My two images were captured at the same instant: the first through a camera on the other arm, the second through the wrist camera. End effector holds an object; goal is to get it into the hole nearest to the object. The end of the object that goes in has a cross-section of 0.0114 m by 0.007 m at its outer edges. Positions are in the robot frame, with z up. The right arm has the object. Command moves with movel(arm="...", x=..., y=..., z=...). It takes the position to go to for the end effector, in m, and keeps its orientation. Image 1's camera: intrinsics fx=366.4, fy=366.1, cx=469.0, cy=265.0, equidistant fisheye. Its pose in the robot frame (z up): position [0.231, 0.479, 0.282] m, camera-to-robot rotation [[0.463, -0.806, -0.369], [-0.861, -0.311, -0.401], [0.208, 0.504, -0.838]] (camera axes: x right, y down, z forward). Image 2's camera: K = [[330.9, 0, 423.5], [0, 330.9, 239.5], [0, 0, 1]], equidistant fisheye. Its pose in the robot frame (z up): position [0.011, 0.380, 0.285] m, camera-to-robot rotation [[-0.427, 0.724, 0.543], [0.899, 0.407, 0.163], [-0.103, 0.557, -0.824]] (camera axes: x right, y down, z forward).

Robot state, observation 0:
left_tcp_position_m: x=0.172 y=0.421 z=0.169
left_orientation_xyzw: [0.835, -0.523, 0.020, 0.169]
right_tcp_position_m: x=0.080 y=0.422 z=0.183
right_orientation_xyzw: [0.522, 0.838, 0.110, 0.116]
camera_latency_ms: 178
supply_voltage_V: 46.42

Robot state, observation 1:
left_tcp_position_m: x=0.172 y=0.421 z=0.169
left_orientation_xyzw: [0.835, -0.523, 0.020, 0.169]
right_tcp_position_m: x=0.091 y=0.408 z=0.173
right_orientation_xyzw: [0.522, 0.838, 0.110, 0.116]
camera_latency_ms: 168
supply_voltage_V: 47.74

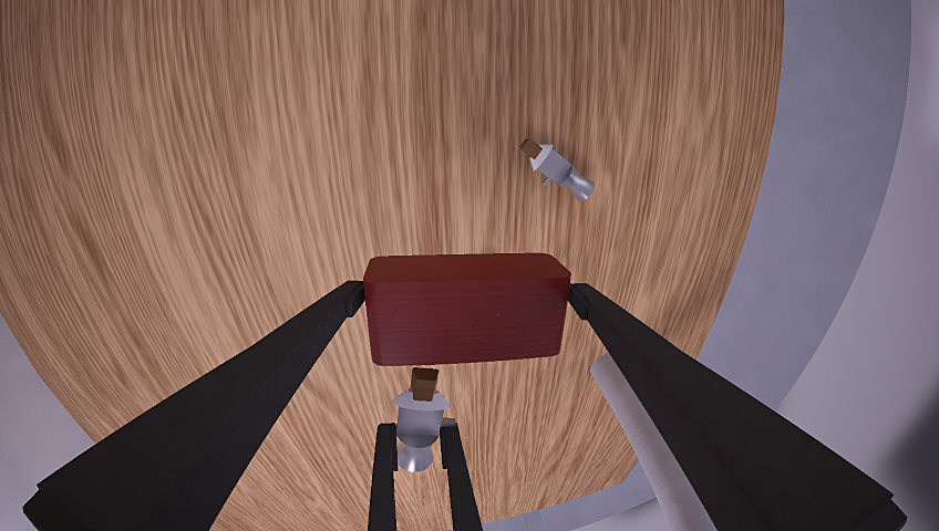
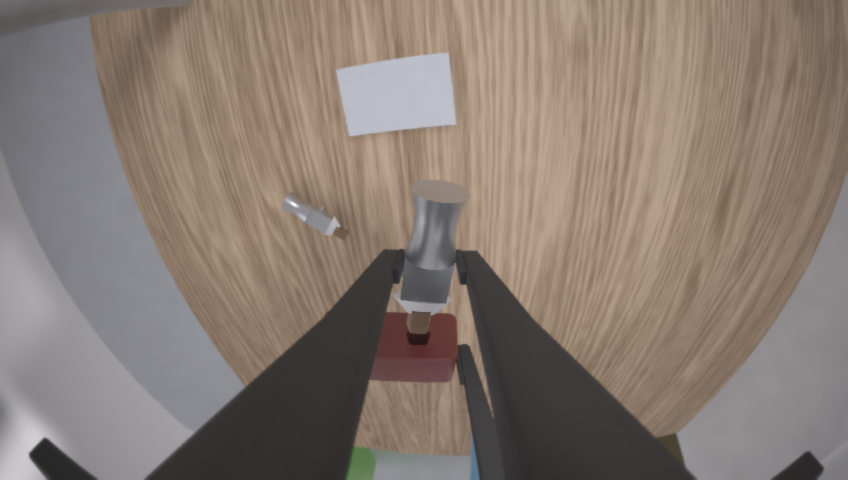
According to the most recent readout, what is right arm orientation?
[0.522, 0.838, 0.110, 0.116]
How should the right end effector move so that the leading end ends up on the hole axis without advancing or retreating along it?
movel(arm="right", x=0.091, y=0.408, z=0.172)
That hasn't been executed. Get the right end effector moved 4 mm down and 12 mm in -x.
movel(arm="right", x=0.079, y=0.408, z=0.169)
